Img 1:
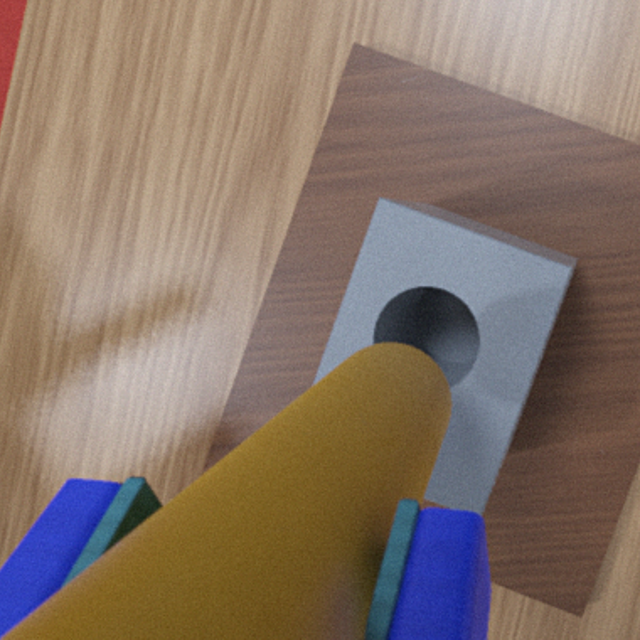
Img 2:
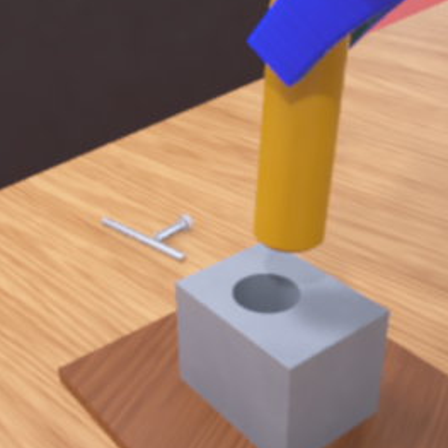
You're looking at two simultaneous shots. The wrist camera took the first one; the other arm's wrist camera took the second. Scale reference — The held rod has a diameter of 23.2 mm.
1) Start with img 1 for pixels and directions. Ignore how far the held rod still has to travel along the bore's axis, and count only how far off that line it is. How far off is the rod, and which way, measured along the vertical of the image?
8 mm toward the bottom
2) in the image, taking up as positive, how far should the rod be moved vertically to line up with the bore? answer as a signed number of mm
+8 mm
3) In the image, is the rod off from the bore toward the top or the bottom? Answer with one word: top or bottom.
bottom
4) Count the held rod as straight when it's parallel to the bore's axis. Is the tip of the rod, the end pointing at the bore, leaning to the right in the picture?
No
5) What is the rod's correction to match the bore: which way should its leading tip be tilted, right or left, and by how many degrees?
Right, 6 degrees
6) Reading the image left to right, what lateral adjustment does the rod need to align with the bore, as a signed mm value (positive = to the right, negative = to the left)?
+1 mm
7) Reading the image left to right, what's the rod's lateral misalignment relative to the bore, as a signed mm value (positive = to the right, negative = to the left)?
-1 mm
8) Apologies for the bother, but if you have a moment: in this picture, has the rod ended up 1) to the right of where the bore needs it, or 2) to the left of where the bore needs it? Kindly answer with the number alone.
2
